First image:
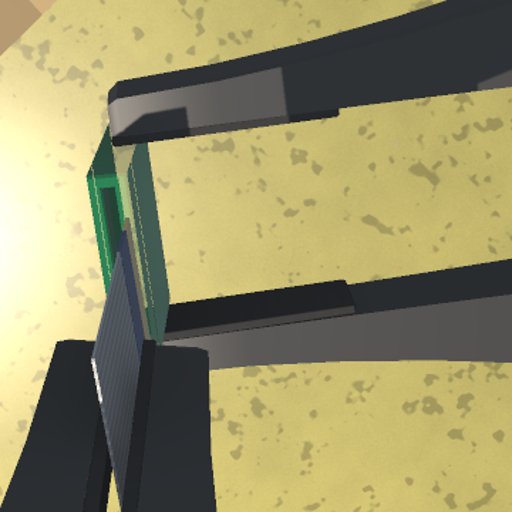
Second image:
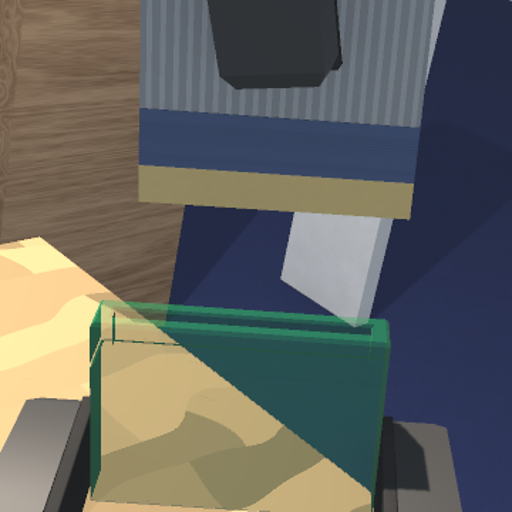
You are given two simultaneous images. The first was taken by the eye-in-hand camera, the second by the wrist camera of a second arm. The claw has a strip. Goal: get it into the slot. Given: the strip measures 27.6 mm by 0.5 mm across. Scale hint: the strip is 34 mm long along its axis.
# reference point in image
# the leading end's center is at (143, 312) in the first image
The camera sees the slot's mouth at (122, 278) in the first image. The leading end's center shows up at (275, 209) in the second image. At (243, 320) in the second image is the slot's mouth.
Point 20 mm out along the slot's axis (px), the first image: (103, 350)
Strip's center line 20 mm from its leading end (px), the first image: (128, 398)
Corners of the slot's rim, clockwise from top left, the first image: (101, 189), (114, 187), (142, 362), (130, 363)
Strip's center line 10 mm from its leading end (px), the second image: (280, 117)
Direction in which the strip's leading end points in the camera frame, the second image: [-0.08, 0.92, 0.38]
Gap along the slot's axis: 16 mm
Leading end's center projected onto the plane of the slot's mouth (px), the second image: (266, 347)
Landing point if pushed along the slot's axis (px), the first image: (155, 257)
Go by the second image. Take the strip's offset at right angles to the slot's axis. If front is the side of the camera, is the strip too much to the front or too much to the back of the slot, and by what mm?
Too much to the front, 5 mm.
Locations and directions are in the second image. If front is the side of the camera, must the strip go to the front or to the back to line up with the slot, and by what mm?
To the back, 5 mm.
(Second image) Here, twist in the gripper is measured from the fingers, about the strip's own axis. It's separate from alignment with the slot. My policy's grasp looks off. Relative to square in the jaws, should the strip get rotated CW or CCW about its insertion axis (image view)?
CW
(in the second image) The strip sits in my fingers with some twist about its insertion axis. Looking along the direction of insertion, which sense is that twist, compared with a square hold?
Counterclockwise
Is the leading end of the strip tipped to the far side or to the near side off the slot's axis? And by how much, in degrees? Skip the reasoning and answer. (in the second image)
1 degree to the far side
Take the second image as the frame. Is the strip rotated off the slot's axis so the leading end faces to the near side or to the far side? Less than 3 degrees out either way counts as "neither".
neither
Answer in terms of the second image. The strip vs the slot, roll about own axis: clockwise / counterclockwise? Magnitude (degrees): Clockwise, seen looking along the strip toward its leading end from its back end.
1 degree counterclockwise
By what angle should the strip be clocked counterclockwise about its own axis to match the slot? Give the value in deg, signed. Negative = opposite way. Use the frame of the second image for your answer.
-1
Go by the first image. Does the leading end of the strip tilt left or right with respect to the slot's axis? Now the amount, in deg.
1 degree left
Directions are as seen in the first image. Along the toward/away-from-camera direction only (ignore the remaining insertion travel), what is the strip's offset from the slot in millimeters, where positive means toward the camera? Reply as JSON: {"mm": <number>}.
{"mm": 5}
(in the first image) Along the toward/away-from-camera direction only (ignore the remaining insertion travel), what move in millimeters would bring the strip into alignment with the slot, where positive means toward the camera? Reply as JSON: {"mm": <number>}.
{"mm": -5}
